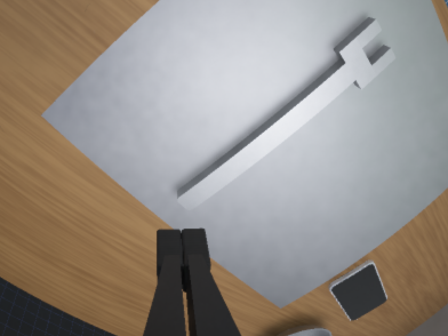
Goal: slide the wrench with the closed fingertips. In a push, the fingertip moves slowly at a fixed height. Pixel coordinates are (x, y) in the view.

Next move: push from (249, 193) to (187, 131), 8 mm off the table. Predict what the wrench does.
It slides, and turns clockwise by about 30° (seen from above).
